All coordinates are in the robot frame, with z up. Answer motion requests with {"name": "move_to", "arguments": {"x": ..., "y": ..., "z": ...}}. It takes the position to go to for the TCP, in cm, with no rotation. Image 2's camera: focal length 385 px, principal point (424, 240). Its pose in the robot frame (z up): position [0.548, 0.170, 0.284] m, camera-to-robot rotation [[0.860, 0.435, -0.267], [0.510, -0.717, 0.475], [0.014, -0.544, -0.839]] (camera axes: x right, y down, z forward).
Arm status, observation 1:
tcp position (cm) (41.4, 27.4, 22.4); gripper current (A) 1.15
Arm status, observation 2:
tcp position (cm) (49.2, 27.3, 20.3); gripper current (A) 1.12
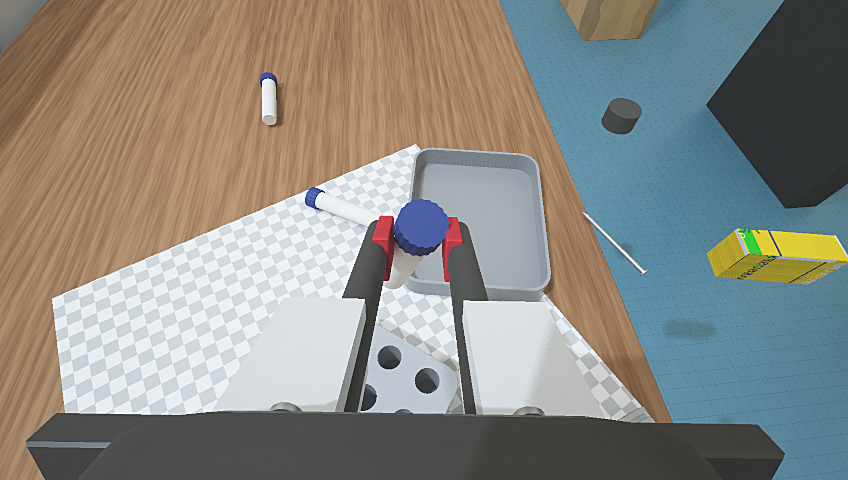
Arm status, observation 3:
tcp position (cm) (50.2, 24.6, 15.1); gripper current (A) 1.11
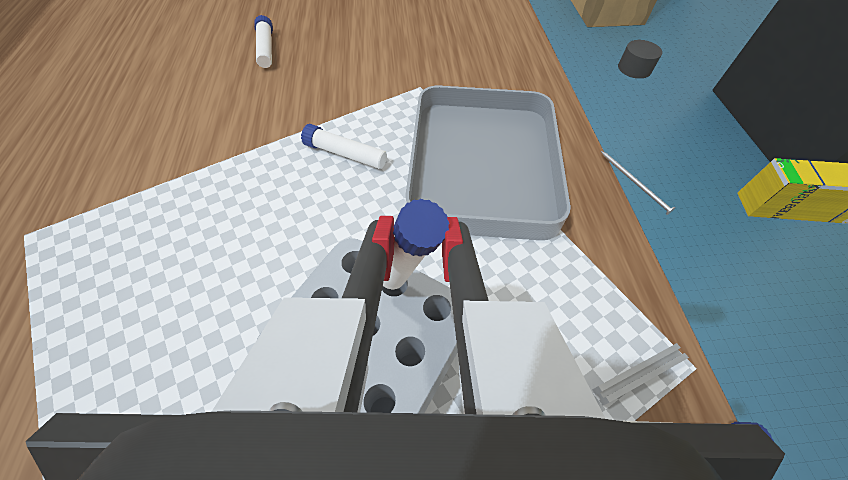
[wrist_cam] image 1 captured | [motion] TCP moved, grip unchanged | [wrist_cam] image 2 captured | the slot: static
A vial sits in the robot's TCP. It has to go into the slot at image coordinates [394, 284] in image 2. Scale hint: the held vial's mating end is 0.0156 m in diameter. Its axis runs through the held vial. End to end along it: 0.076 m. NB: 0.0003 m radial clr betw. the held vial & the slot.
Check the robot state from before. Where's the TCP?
(50.2, 24.6, 15.1)
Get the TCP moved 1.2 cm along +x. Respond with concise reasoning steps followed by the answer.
Now at (50.2, 24.6, 15.1)
Move by (1.2, 0.0, 0.0)
x: 50.2 + 1.2 = 51.4
y: 24.6 + 0.0 = 24.6
z: 15.1 + 0.0 = 15.1
So: {"name": "move_to", "arguments": {"x": 51.4, "y": 24.6, "z": 15.1}}
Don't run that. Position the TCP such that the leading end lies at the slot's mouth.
{"name": "move_to", "arguments": {"x": 50.0, "y": 25.0, "z": 13.1}}
